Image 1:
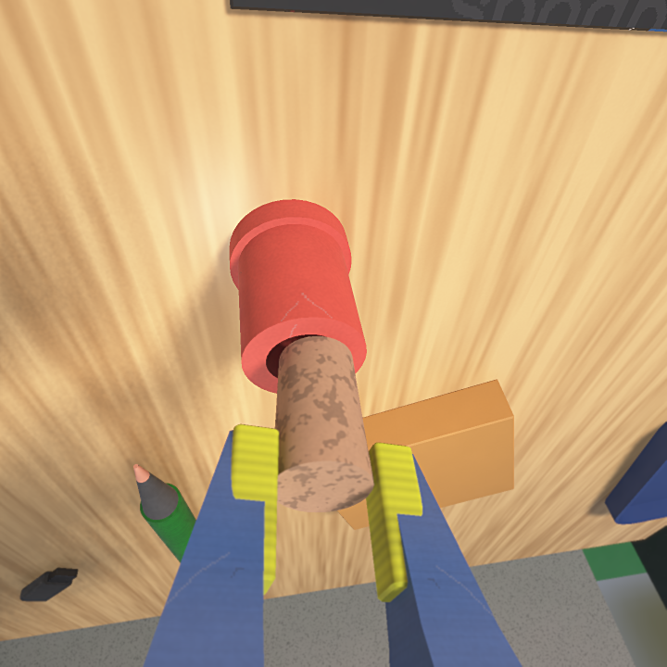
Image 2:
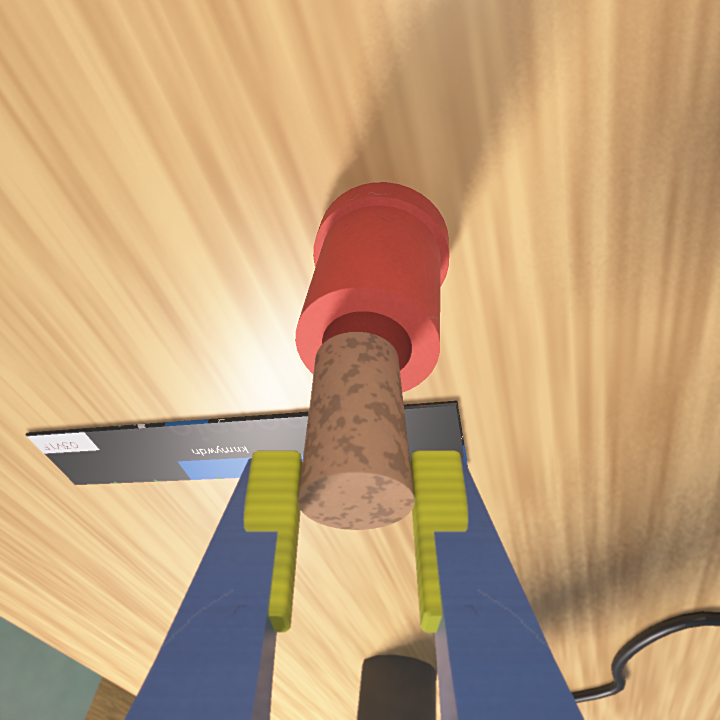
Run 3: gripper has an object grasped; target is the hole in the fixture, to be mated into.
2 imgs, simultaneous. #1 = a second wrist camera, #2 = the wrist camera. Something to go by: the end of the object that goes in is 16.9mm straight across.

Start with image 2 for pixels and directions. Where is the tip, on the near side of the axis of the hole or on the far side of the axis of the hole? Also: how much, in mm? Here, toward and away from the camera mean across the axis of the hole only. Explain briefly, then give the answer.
Image 2: tip at [356, 362], hole at [366, 347]
Image 1: tip at [316, 362], hole at [305, 360]
Let g be the gap along the axis, d the offset away from image 2's camera, and s the offset to the right in image 2
s ≈ -1.4 mm
In image 2 it looks 3.1 mm out along the axis: 0.67 g + 0.74 d + 0.01 s = 3.1
In image 1 it looks 0.9 mm out along the axis: 0.8 g - 0.54 d - 0.28 s = 0.9
Solving: g = 2.2 mm, d = 2.3 mm
Answer: far side, 2.3 mm
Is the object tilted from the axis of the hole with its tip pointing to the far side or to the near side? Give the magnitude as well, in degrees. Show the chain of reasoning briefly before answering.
If it were straight, the object would be seen about 44° from end-on
It's seen about 47° from end-on
Its tail end leans 47 - 44 = 3° to the far side, so its tip points to the near side
Answer: near side, 3°
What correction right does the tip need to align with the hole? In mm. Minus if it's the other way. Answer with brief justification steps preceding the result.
Tip at [356, 362], hole at [366, 347]
Gap along the axis ≈ 2.1 mm
Pushed straight in, it lands at [358, 354]
Its miss has a component of 7.2 px left
Scale that way ≈ 5.18 px/mm
Offset = 7.2 / 5.18 = 1.4 mm
Answer: 1.4
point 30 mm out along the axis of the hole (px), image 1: [323, 489]
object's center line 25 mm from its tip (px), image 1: [321, 464]
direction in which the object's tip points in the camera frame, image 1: [-0.06, -0.70, 0.72]
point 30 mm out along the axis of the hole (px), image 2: [345, 479]
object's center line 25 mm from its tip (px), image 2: [356, 476]
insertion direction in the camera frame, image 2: [0.11, -0.68, 0.73]
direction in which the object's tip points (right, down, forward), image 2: [0.00, -0.73, 0.69]
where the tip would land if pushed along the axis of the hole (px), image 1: [314, 354]
